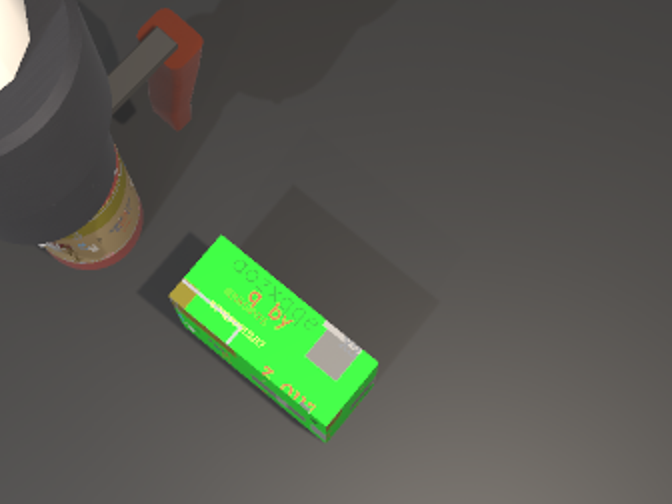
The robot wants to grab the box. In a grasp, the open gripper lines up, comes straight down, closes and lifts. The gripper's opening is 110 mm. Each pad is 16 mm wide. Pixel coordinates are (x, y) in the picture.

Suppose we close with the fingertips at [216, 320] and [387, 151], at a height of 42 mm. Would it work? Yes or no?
No
